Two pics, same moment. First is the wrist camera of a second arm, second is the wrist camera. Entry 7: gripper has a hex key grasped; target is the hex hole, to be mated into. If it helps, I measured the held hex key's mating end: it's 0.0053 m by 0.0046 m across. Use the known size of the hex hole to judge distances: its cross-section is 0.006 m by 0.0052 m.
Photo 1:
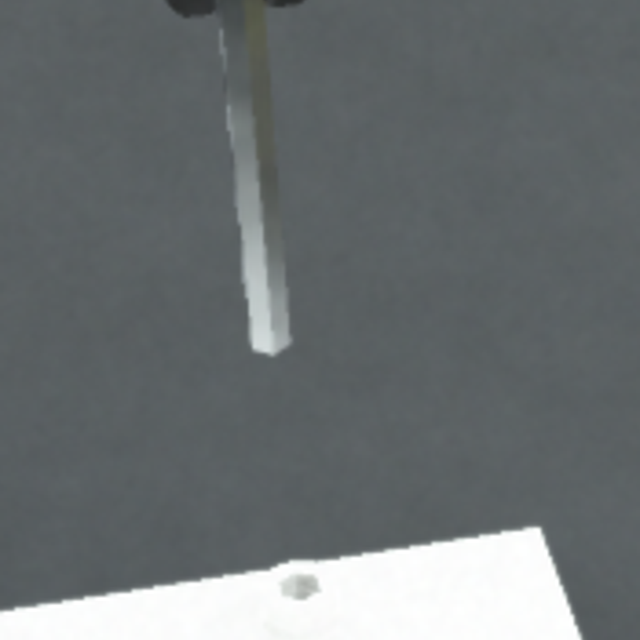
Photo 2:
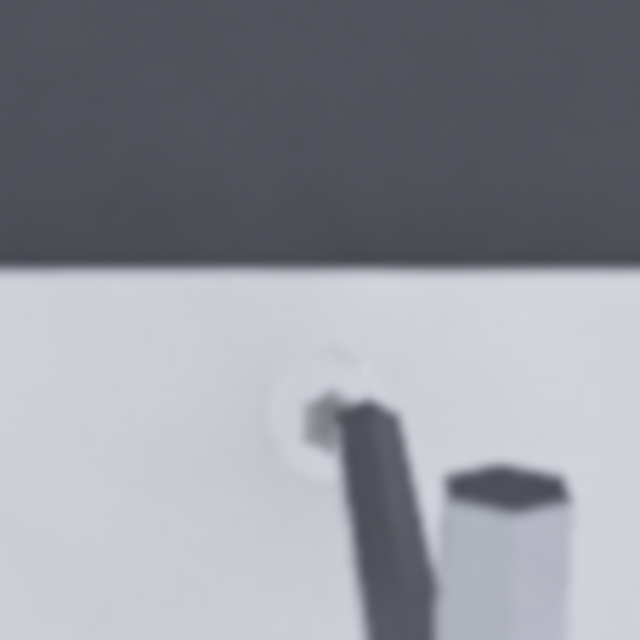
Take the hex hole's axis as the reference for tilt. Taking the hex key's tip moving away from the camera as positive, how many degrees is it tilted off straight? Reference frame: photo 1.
14°
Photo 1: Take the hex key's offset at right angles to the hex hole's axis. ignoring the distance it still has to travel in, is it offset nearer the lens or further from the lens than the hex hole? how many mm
further from the lens, 4 mm
